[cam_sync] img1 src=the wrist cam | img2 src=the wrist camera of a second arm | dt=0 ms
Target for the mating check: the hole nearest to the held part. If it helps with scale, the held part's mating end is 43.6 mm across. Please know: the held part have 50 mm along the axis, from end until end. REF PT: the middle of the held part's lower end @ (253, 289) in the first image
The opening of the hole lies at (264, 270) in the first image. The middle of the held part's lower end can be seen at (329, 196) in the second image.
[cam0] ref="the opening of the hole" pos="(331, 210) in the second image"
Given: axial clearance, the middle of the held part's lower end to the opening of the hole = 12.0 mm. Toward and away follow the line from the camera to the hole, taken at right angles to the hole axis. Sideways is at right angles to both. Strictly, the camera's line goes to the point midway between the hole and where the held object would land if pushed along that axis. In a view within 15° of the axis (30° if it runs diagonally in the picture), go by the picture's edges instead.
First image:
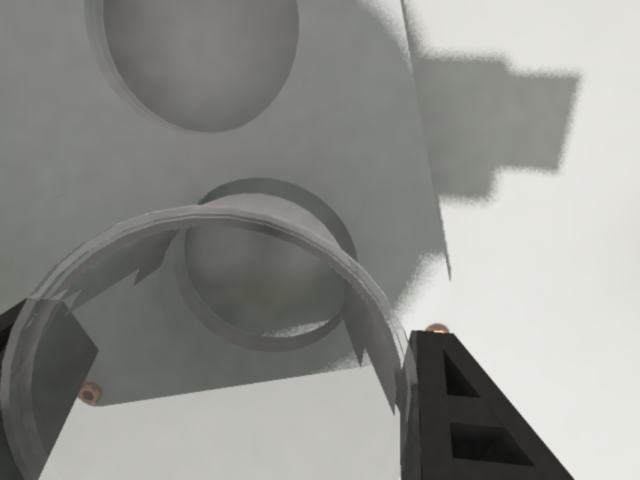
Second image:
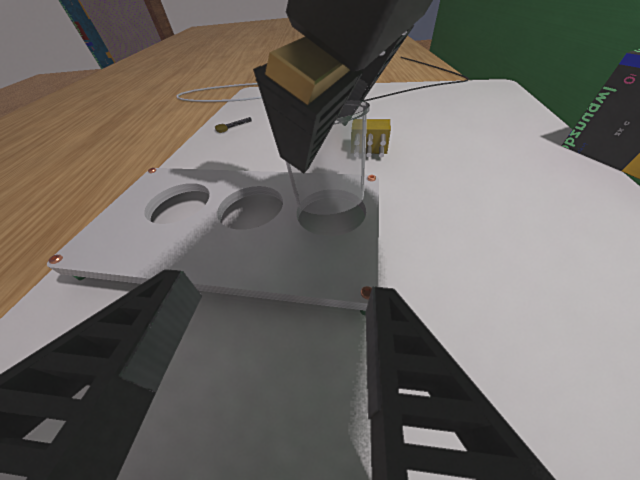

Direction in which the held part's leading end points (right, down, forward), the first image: [-0.04, -0.20, 0.98]
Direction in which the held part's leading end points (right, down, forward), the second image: [0.13, 0.78, 0.61]
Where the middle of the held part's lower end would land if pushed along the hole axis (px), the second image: (330, 210)
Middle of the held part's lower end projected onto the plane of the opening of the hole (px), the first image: (264, 268)

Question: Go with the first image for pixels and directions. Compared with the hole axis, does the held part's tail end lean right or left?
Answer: Right
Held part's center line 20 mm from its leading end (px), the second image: (326, 166)
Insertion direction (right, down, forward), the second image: [0.07, 0.66, 0.75]

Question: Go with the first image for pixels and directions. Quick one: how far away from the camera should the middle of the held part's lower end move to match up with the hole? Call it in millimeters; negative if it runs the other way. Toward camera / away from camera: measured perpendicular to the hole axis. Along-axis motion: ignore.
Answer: 0.4
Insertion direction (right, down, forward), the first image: [0.10, -0.33, 0.94]
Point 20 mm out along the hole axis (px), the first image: (244, 307)
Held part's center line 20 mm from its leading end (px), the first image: (242, 322)

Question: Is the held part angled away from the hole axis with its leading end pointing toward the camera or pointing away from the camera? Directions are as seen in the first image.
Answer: Away

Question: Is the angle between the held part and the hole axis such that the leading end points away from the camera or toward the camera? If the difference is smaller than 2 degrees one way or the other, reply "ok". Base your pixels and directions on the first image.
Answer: Away

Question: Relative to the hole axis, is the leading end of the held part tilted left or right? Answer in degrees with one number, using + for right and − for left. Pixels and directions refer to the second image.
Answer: 3.5

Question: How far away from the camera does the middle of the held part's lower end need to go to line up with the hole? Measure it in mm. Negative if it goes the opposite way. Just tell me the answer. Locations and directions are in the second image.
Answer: -0.2
